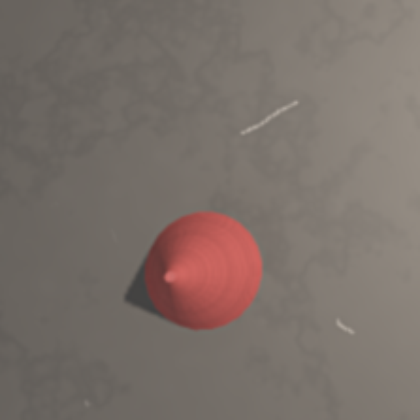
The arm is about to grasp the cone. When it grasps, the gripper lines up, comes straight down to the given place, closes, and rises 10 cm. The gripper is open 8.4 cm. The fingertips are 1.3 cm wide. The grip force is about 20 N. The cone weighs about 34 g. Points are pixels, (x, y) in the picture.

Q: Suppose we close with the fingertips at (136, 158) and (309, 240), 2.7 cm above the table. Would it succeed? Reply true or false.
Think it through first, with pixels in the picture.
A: Way in: clear.
Between the pads: nothing. They close 1.6 cm to the side of it.
Answer: false
